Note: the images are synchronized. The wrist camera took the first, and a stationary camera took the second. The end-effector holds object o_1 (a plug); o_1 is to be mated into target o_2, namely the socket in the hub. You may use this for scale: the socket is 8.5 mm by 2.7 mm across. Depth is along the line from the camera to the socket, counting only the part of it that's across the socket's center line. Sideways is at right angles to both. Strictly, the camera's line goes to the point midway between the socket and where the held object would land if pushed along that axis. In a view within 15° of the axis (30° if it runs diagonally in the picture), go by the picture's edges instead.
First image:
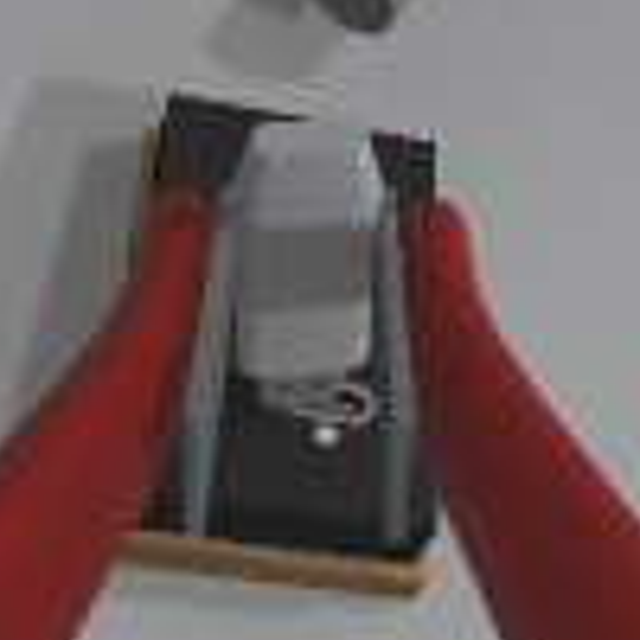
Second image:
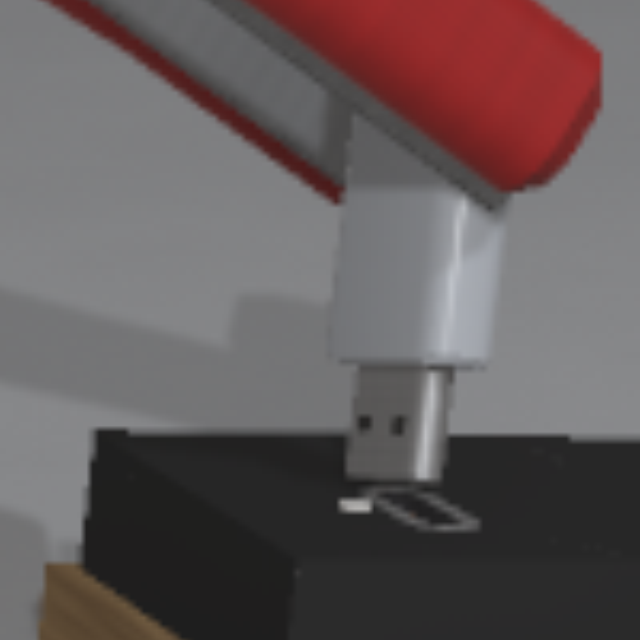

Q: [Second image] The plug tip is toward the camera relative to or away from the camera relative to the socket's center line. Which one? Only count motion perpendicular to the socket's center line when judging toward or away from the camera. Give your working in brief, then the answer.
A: The second image: tip at (392, 481), socket at (419, 508)
The first image: tip at (300, 395), socket at (326, 399)
Let g be the gap along the axis, d the offset away from the second image's camera, and s the offset to the right in the second image
s ≈ -1.8 mm
In the second image it looks 1.5 mm out along the axis: 0.98 g + 0.22 d = 1.5
In the first image it looks -2.6 mm across the axis (right is positive): -1.0 d + 0.05 s = -2.6
Solving: g = 1.0 mm, d = 2.5 mm
So: Away
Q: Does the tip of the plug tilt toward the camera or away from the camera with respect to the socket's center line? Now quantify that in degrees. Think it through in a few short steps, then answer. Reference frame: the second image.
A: If it were straight, the plug would be seen about 78° from end-on
It's seen about 92° from end-on
Its tail end leans 92 - 78 = 14° away from the camera, so its tip points toward the camera
So: 14° toward
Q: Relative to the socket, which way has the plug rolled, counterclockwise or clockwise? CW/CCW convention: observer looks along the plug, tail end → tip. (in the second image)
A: Counterclockwise
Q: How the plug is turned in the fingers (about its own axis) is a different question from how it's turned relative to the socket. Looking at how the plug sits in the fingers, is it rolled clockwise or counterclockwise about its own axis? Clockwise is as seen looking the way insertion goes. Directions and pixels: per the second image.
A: Counterclockwise
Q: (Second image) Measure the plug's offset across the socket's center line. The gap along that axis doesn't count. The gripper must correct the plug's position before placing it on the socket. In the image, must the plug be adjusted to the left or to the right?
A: To the right
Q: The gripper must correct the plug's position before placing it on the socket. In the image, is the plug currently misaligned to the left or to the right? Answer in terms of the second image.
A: To the left
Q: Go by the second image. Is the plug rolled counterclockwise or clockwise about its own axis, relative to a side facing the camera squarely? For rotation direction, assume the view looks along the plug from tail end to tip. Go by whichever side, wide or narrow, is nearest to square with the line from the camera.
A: Counterclockwise
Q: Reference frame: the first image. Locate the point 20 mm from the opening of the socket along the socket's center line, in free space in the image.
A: (379, 299)
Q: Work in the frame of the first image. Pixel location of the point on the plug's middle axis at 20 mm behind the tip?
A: (304, 271)
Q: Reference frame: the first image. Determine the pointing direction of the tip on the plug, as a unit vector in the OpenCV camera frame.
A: [-0.06, 0.72, 0.70]
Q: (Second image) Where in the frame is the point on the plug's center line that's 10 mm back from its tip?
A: (411, 317)
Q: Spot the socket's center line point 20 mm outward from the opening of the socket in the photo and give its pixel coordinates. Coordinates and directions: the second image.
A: (458, 180)
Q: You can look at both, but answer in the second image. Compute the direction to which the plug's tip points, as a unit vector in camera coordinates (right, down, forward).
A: [-0.10, 0.99, -0.10]
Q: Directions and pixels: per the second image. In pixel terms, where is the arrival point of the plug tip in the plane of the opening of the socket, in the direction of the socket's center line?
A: (390, 496)
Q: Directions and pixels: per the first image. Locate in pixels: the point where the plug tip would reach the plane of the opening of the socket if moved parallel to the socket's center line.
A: (297, 400)
